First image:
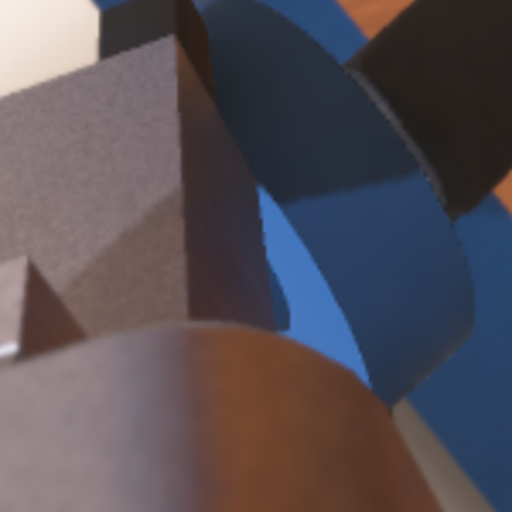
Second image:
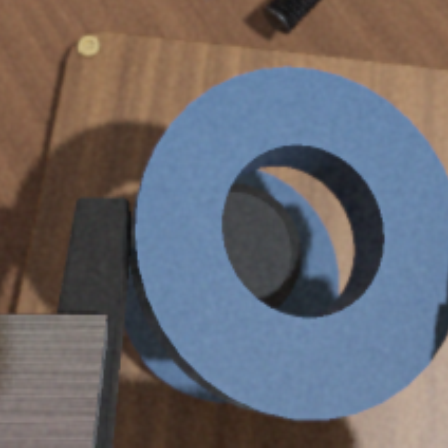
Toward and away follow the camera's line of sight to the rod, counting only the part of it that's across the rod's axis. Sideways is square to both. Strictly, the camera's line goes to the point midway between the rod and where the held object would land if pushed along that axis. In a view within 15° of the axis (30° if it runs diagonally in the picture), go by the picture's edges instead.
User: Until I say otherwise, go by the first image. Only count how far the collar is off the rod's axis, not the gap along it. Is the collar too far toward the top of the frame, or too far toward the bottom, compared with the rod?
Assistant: Too far toward the top

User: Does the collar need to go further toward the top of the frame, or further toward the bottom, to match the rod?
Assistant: Further toward the bottom

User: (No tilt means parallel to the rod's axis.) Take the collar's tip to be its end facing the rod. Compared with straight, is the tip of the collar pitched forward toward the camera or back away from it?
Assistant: The tip is pitched back away from the camera.

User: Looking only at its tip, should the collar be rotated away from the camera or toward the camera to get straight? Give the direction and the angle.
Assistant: Toward the camera, 6°

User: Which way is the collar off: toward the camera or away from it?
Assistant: Toward the camera, 5 mm.

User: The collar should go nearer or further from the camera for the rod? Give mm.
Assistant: Further, 5 mm.

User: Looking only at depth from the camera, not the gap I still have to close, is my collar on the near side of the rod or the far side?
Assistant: It's on the near side.

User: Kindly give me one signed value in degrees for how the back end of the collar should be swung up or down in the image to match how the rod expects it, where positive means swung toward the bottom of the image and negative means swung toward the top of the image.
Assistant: +5°
